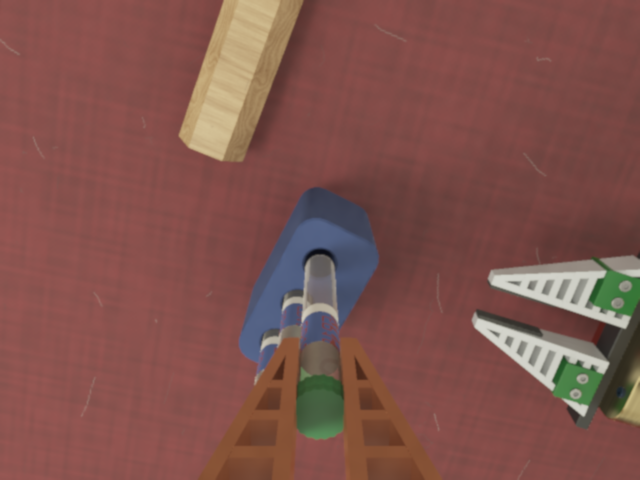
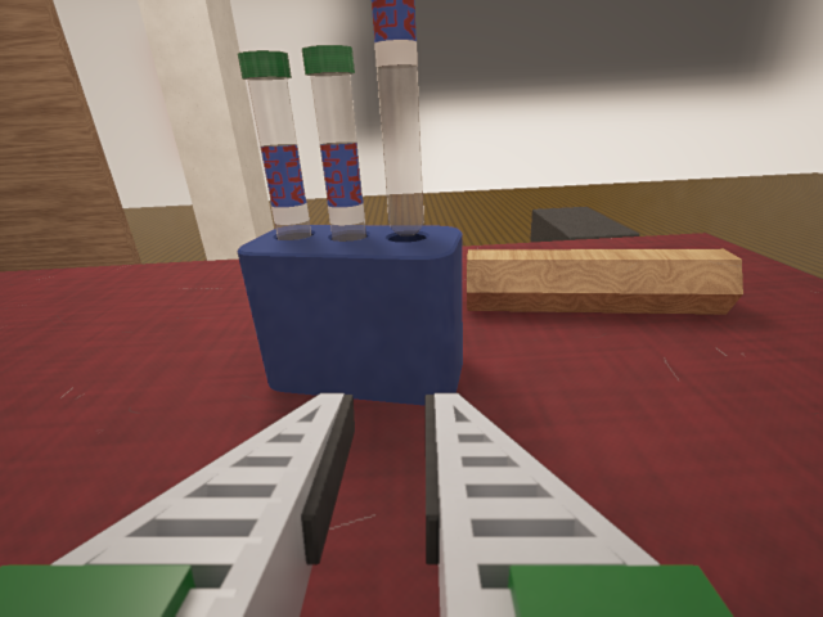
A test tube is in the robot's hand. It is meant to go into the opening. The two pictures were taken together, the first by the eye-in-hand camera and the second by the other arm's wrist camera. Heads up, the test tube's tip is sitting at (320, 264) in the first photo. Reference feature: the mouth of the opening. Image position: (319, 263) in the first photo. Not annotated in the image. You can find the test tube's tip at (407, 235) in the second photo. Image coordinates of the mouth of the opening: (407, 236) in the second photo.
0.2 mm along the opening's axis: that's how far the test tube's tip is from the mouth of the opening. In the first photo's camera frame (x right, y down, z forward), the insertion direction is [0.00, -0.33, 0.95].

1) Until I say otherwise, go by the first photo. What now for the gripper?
It's lined up and straight, so slide it straight in.
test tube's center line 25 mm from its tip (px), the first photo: (320, 288)
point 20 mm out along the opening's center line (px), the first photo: (319, 282)
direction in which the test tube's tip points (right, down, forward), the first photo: [0.00, -0.33, 0.95]
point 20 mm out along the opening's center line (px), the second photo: (403, 176)
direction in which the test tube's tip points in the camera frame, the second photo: [0.04, 0.91, 0.42]
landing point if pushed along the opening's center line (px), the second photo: (407, 236)
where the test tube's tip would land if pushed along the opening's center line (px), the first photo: (320, 263)
